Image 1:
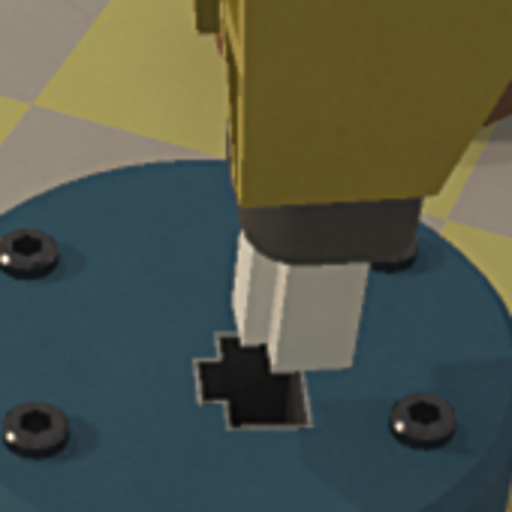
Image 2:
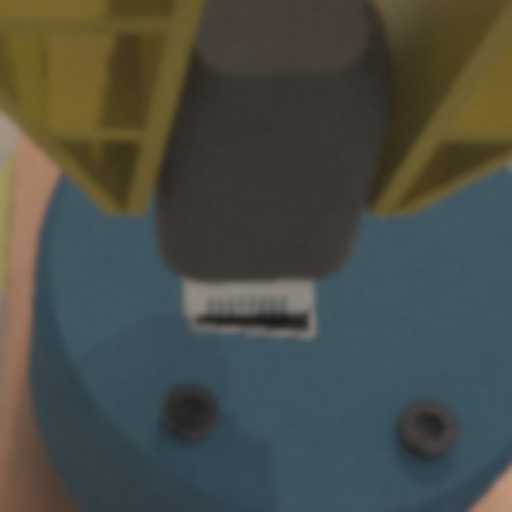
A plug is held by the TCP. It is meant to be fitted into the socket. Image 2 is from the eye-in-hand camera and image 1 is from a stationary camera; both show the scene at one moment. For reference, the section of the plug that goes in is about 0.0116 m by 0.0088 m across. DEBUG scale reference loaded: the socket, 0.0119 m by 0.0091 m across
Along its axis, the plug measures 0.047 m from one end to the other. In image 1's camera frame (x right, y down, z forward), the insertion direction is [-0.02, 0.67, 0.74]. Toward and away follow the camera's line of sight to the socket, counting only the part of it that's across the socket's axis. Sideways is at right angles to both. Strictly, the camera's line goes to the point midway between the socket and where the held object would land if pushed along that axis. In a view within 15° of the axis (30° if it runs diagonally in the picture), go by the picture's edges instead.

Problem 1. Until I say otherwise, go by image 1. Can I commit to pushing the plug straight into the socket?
No. Tilt the plug's top 5° further from the camera, pivoting on its lower end. Roll it 4° clockwise, as seen from its top. Shift the plug 2.8 mm to the left and 1.8 mm further from the camera. Then slide it straight in.
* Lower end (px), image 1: (300, 321)
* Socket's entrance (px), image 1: (262, 380)
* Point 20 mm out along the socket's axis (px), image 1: (279, 200)
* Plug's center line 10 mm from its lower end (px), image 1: (312, 237)
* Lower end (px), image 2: (243, 283)
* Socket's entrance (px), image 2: (252, 299)
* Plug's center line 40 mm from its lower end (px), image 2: (271, 65)
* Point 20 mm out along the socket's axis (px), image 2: (284, 210)
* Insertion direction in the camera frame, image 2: [0.03, 0.48, 0.88]
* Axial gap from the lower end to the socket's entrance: 8.7 mm
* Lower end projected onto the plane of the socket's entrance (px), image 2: (230, 319)
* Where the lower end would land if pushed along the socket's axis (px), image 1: (292, 396)
